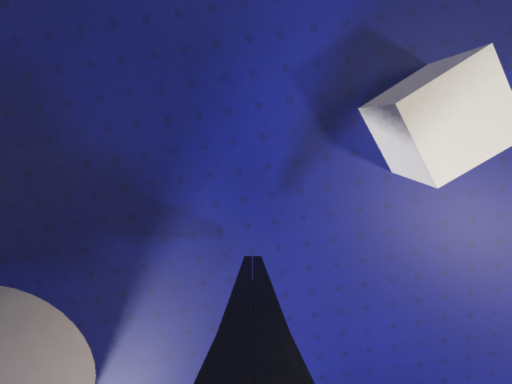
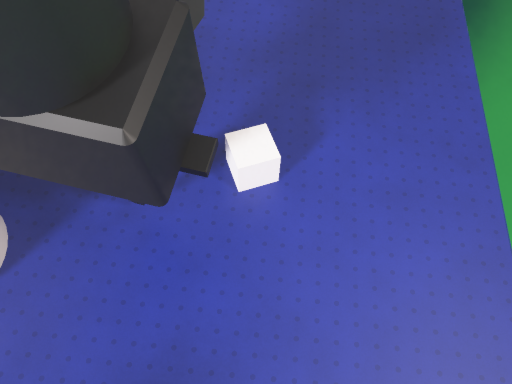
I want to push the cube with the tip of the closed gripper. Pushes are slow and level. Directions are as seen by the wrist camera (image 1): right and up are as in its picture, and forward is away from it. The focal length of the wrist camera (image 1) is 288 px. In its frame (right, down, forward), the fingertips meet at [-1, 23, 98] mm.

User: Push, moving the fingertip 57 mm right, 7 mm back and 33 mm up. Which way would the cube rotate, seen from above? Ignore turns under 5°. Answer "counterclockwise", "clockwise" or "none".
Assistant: counterclockwise
